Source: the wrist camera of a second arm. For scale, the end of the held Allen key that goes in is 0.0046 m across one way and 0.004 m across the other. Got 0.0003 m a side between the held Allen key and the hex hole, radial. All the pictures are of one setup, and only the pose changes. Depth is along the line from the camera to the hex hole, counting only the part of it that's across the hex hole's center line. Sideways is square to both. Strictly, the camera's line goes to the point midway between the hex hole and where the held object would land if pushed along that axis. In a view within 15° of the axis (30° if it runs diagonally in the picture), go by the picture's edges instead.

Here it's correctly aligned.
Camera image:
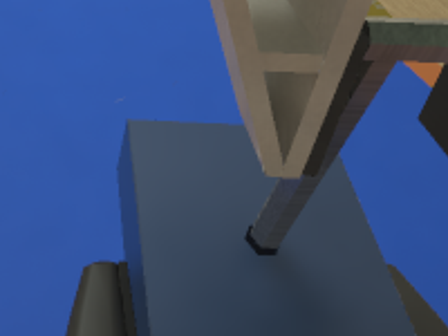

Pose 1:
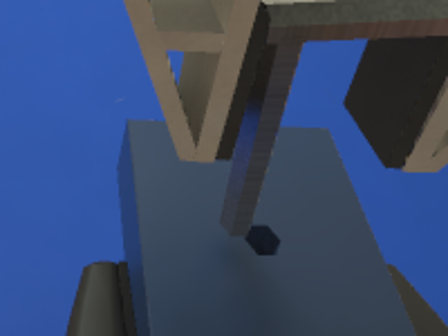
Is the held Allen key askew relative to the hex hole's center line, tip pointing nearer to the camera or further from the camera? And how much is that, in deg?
5° further

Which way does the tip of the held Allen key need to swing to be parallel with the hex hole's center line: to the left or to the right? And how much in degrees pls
5° left

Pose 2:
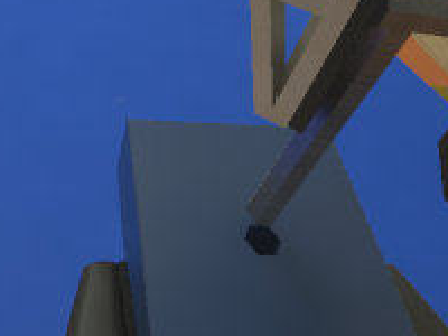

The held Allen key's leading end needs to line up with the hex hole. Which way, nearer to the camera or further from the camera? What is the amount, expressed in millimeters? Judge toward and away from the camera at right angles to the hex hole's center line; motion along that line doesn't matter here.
2.0 mm nearer

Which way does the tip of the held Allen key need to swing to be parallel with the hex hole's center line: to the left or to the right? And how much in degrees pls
3° right

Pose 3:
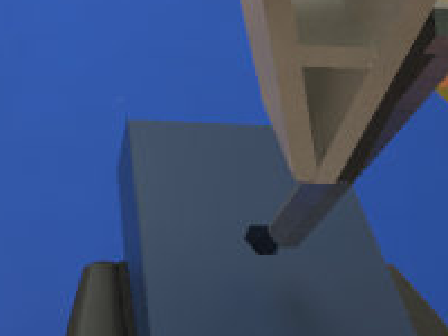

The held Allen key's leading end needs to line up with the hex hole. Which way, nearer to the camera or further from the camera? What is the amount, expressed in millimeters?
3.1 mm further

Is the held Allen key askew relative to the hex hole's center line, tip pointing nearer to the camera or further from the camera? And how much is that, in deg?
3° further

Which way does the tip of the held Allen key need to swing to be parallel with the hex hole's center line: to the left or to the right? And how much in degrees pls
3° right

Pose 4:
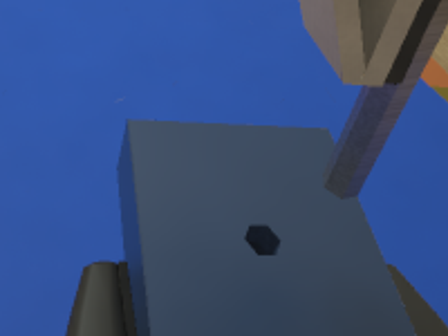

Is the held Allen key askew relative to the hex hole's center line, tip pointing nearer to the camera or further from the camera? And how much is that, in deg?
2° nearer

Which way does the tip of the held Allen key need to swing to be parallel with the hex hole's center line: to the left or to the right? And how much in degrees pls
5° left

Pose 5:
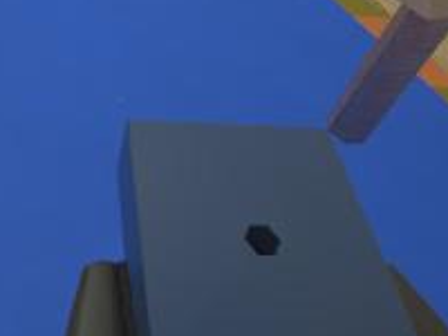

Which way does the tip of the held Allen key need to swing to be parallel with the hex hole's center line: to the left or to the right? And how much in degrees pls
2° right

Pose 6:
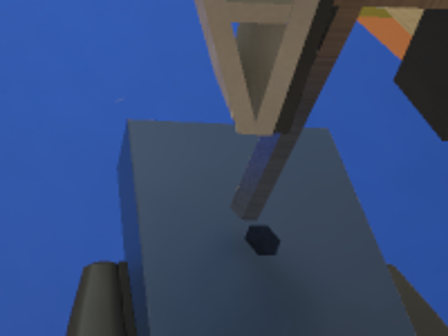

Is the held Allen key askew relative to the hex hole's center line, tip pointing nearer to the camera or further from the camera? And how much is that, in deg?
2° nearer

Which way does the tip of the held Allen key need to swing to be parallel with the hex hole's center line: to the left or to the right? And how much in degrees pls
1° left

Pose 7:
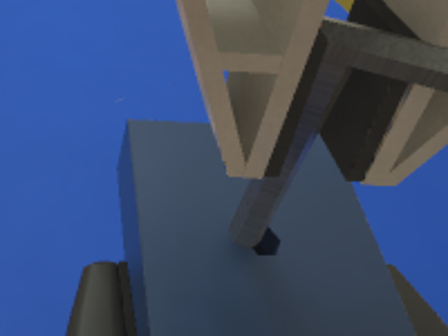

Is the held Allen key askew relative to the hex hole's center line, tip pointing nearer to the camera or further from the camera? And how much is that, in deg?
1° further

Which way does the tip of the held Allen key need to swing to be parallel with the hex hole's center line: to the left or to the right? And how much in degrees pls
1° left
